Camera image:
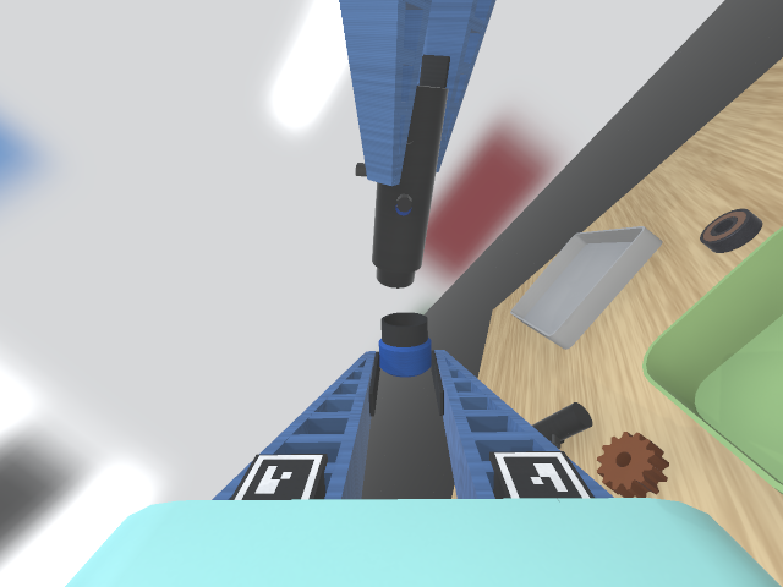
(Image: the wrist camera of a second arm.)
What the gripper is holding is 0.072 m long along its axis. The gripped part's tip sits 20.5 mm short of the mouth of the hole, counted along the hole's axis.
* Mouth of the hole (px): (404, 319)
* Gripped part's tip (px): (395, 278)
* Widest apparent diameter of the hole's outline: 40 px
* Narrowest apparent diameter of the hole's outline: 13 px
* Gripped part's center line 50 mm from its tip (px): (408, 157)
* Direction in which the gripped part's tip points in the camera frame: [-0.09, 0.85, 0.52]
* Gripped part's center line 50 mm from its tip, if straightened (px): (391, 156)
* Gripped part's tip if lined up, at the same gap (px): (403, 275)
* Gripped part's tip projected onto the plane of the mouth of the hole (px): (396, 323)

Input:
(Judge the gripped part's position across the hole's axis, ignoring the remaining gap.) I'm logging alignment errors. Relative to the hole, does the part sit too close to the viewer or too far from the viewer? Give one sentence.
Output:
It sits too close to the viewer.

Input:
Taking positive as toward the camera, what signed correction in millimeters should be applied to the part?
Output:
-6 mm

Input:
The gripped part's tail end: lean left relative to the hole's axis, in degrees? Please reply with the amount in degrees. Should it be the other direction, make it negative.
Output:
-7

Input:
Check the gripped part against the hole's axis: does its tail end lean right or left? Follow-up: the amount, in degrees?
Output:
Right, 7 deg

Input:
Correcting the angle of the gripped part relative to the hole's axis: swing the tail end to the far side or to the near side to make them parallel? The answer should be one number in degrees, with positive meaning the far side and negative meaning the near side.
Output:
17
